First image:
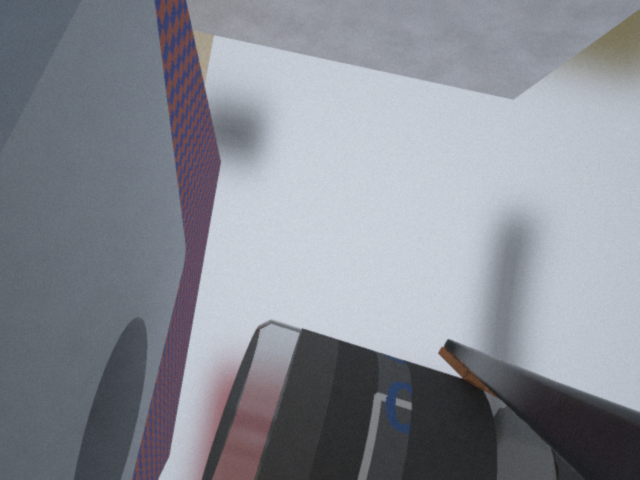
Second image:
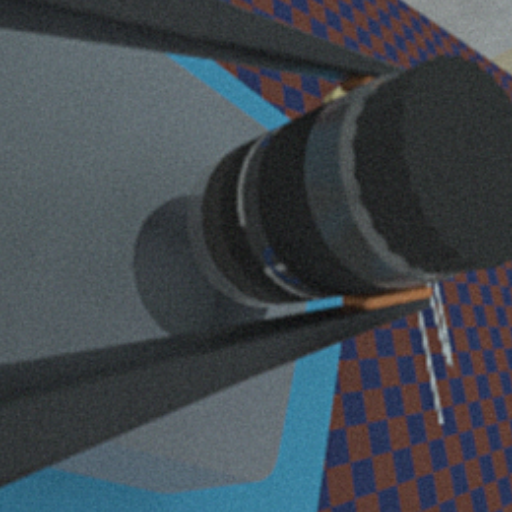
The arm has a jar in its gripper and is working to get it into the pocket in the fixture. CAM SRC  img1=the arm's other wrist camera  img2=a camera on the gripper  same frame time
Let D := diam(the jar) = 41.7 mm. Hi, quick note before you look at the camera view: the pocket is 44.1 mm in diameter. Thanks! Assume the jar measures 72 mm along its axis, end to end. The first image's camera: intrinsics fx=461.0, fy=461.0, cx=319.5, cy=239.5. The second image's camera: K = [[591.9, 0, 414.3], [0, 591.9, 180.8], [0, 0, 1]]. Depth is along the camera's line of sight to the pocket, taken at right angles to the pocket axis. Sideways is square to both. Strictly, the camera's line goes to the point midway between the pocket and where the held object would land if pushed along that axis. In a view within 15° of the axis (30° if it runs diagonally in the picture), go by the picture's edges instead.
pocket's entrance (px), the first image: [116, 426]
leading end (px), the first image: [231, 411]
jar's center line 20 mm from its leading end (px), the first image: [321, 440]
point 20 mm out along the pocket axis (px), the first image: [215, 436]
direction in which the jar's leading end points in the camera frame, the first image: [-0.95, -0.30, 0.00]
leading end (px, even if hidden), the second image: [260, 226]
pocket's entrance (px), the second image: [210, 269]
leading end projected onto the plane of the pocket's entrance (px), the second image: [209, 251]
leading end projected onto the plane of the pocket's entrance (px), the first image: [121, 400]
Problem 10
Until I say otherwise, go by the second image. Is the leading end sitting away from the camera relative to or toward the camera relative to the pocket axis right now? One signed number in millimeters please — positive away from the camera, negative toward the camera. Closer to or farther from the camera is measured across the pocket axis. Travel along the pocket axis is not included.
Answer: +2.4
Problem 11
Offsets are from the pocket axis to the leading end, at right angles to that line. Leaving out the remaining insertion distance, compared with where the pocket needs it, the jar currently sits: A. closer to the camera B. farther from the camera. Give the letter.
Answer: B
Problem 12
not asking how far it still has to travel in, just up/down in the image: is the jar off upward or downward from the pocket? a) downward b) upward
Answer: b
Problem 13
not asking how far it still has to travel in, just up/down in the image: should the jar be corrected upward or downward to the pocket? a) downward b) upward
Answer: a
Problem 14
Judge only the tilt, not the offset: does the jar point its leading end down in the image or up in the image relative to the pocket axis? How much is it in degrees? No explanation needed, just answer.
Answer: 5.2° up
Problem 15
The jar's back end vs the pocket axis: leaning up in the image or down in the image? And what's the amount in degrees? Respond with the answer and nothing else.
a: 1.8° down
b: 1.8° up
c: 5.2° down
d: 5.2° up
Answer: c
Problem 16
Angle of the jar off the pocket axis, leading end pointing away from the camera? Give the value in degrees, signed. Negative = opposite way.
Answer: +10.1
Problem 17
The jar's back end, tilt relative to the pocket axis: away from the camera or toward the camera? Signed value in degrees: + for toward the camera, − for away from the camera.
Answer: +10.1
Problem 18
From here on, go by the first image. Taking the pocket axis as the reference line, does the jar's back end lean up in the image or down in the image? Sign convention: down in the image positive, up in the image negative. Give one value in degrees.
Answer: +10.6
